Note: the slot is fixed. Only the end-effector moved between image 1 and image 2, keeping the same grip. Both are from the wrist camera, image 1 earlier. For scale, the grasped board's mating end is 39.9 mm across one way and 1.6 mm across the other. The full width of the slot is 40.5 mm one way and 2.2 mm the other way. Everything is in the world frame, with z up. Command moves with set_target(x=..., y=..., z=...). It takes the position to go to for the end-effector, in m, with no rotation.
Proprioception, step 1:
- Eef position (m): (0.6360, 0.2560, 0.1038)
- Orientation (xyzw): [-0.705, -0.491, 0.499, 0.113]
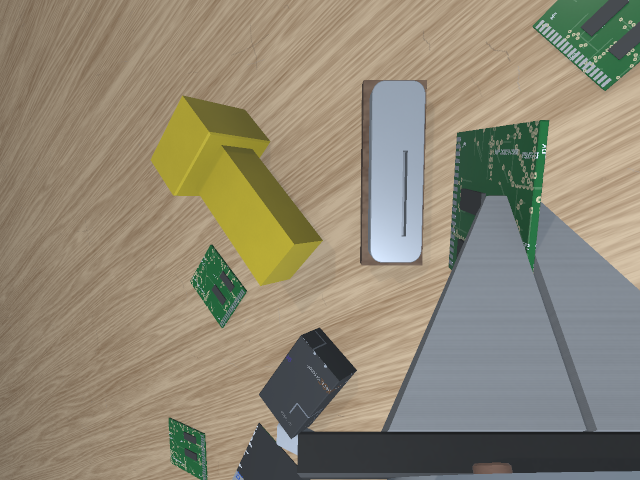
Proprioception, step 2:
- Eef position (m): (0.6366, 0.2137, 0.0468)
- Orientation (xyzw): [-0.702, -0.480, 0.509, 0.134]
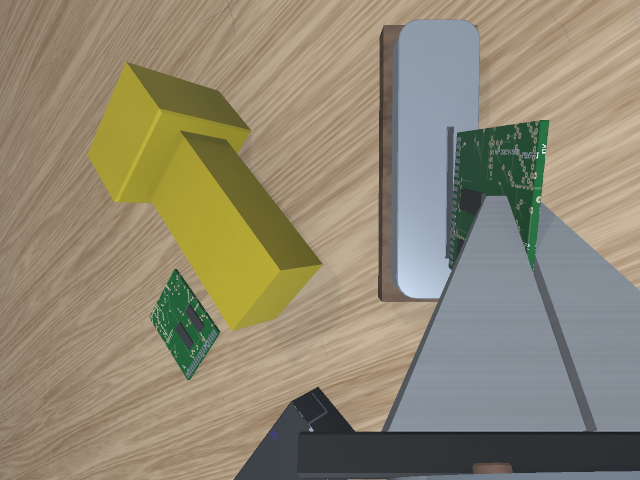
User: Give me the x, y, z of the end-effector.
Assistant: (0.6366, 0.2137, 0.0468)
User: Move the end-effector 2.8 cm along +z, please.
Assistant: set_target(x=0.6366, y=0.2137, z=0.0748)
